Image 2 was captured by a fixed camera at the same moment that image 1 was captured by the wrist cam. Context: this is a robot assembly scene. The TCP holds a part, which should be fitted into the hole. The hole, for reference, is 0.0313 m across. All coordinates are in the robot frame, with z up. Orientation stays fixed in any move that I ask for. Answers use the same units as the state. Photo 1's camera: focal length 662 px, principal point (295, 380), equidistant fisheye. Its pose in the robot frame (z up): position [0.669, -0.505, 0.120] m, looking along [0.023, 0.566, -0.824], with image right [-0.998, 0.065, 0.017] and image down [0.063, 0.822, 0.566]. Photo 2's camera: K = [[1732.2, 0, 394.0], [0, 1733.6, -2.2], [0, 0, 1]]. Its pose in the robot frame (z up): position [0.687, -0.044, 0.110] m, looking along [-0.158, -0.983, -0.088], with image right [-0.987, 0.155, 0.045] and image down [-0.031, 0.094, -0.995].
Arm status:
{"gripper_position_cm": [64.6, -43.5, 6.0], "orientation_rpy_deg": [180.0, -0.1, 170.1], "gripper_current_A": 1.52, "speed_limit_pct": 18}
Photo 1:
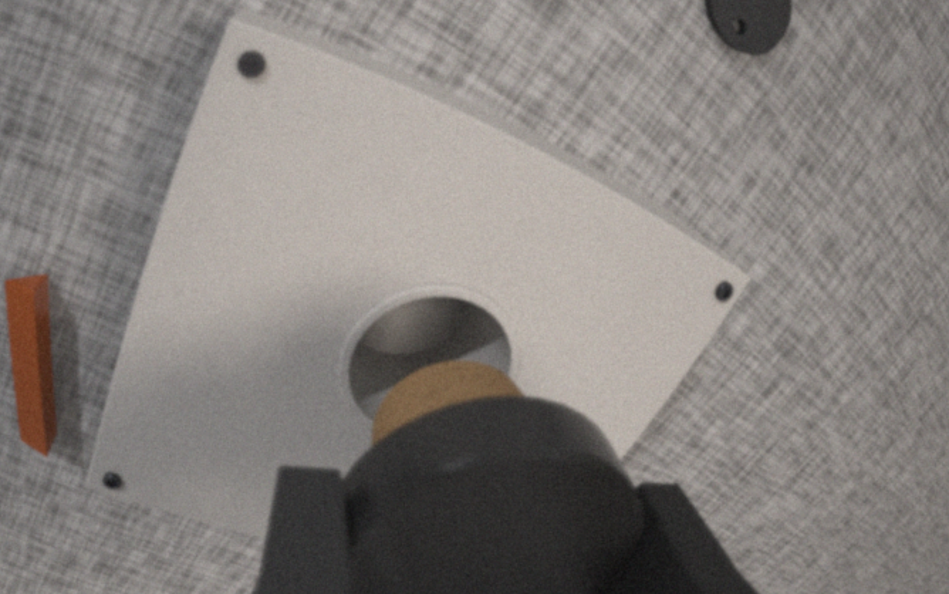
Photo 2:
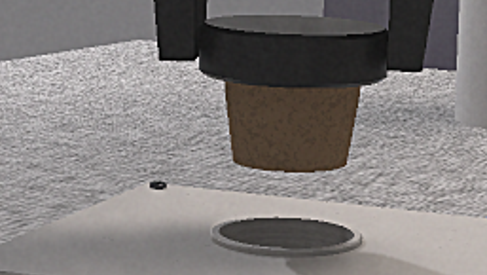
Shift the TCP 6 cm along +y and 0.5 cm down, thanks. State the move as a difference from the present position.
[0.0, 6.0, -0.5]
